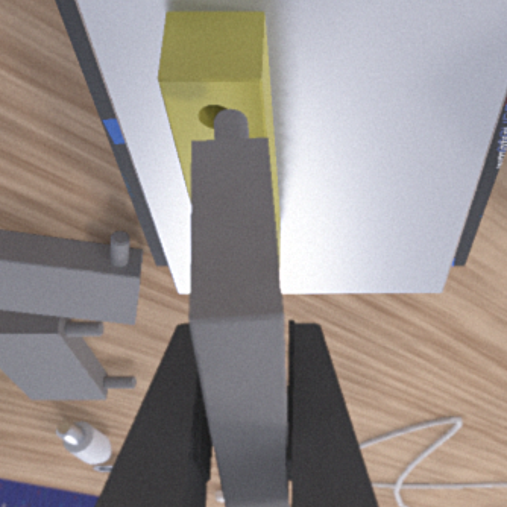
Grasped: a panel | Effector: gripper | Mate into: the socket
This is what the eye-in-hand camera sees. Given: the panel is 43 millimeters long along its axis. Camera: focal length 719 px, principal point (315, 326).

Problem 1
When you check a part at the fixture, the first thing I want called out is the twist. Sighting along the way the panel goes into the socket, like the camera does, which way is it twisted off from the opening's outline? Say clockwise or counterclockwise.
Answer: clockwise

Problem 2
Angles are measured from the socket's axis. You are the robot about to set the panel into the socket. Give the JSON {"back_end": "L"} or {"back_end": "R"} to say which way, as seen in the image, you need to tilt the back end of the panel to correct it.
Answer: {"back_end": "L"}

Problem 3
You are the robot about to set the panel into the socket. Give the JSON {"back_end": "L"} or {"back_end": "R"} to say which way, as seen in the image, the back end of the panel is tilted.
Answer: {"back_end": "R"}

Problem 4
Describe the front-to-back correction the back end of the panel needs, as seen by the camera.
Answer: Leaning away from the camera

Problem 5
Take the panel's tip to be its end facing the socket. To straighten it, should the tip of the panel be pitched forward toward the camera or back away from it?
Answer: The tip should be pitched forward toward the camera.

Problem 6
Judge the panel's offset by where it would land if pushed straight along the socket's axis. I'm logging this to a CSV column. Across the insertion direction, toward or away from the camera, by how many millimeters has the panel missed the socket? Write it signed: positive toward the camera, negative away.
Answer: 5

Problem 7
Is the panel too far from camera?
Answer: No

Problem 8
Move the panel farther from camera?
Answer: Yes

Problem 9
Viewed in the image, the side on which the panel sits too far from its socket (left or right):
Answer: Right

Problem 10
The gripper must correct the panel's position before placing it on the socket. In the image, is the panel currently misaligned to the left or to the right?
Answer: To the right

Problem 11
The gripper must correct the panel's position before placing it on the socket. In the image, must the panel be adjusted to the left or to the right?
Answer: To the left
